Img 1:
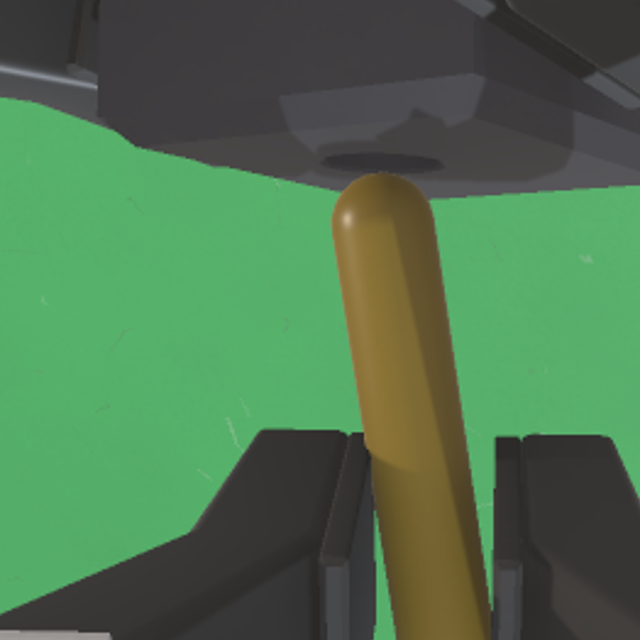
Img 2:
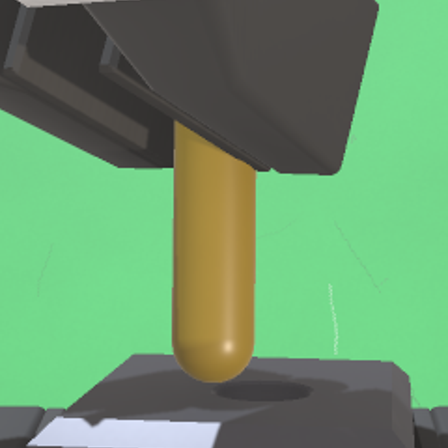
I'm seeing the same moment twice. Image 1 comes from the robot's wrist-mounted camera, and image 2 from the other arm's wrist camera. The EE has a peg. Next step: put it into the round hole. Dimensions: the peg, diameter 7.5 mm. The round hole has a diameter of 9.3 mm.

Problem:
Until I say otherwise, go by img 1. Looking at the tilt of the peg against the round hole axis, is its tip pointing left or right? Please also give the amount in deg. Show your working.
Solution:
Tip at (375, 173)
30 mm back along its center line: (435, 568)
If it were straight, that would be at (366, 589)
The difference has a component of 69.7 px right
At about 13.54 px/mm, that's 69.7 / 13.54 = 5.1 mm
Its back end leans asin(5.1 / 30) = 10° that way, so its tip points left
=> Left, 10 deg
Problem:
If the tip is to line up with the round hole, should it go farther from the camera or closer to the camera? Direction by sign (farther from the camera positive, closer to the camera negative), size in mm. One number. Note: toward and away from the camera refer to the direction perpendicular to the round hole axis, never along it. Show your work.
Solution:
Img 1: tip at (375, 173), round hole at (382, 164)
Img 2: tip at (212, 382), round hole at (263, 390)
Let g be the gap along the axis, d the offset away from img 1's camera, and s the offset to the right in img 1
s ≈ -0.5 mm
In img 1 it looks 0.7 mm out along the axis: 0.99 g + 0.16 d = 0.7
In img 2 it looks -4.6 mm across the axis (right is positive): 0.67 d - 0.75 s = -4.6
Solving: g = 1.9 mm, d = -7.4 mm
=> 7.4
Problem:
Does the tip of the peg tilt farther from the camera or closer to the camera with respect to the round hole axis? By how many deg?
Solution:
Closer, 11 deg
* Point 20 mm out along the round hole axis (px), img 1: (377, 423)
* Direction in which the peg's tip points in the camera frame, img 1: [-0.14, -0.97, -0.19]
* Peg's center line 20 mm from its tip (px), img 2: (215, 164)
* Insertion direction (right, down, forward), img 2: [-0.01, 0.98, 0.19]
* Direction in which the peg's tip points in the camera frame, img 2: [-0.01, 1.00, -0.07]
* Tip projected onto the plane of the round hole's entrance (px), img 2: (212, 403)
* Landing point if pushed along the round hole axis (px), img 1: (375, 147)
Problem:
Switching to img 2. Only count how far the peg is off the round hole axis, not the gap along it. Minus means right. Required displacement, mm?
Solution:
-4.7 mm
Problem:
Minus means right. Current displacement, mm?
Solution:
4.7 mm
